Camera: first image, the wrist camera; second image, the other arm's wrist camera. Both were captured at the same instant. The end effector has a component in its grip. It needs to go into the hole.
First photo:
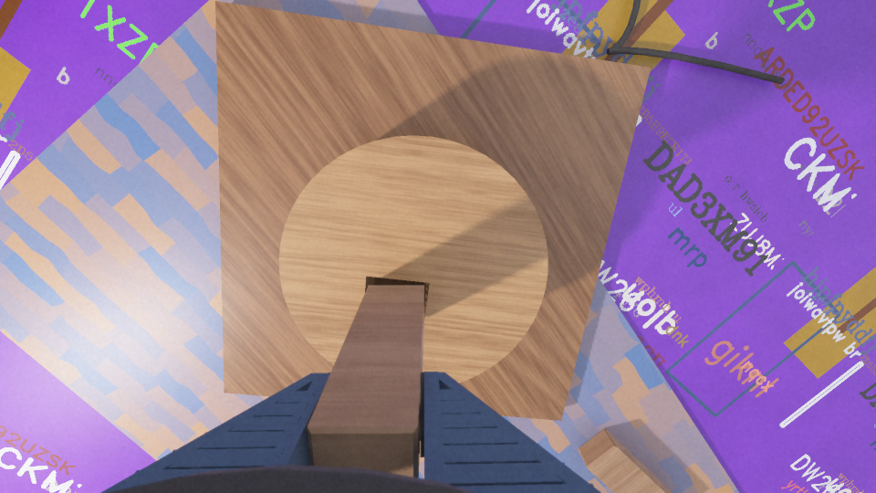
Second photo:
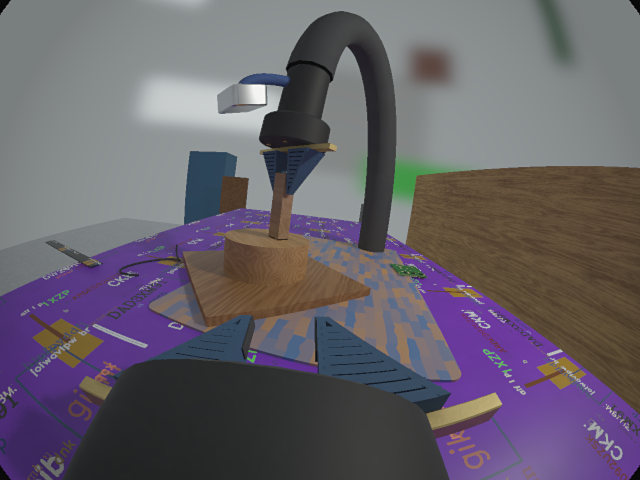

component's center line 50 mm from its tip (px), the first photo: (380, 381)
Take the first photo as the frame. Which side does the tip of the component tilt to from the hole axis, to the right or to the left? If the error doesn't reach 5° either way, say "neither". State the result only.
neither
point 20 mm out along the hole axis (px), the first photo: (391, 325)
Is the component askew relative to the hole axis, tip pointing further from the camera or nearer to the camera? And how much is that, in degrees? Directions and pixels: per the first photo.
0°
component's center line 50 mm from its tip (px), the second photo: (283, 195)
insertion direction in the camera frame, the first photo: [-0.04, -0.27, 0.96]
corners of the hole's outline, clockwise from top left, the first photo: (366, 276), (429, 282), (424, 324), (362, 318)
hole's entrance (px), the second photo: (278, 237)
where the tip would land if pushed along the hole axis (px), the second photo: (278, 237)
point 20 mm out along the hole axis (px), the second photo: (279, 221)
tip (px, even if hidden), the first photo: (397, 302)
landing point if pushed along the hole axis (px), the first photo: (397, 301)
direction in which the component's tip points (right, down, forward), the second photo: [-0.14, 0.97, 0.21]
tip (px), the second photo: (278, 237)
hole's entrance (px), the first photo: (395, 300)
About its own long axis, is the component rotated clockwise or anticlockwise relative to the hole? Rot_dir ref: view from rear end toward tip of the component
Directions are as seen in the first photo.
anticlockwise
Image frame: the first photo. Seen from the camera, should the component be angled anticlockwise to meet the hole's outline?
No
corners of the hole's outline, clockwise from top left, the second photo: (267, 235), (280, 235), (289, 240), (275, 240)
